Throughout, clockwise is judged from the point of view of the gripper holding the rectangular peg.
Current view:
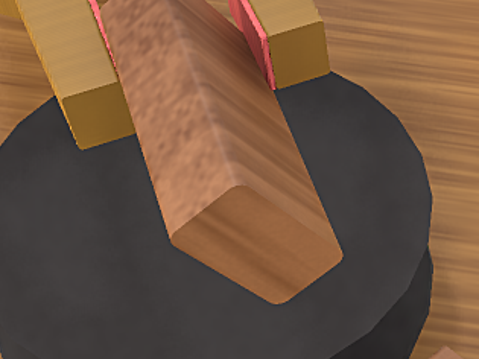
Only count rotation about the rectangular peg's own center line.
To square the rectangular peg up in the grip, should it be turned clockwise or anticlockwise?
Anticlockwise

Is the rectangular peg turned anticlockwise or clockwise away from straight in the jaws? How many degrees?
Clockwise, 31°
